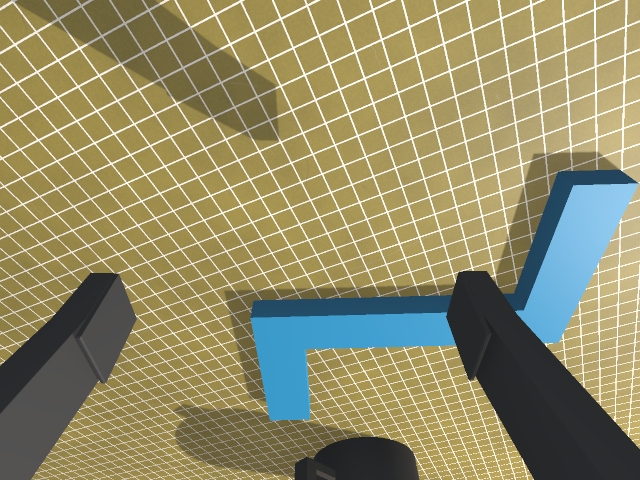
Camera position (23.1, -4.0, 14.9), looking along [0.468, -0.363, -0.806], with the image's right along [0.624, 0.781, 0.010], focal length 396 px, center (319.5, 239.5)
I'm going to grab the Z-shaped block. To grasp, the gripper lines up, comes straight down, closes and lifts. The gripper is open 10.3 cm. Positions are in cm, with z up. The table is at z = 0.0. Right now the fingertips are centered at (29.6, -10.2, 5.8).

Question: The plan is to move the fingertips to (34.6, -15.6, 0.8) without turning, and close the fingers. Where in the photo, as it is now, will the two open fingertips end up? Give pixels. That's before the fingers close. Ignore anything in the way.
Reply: (183, 329) and (378, 328)

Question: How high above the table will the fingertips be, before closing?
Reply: 0.8 cm

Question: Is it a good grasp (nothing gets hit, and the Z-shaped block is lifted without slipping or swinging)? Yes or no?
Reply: No
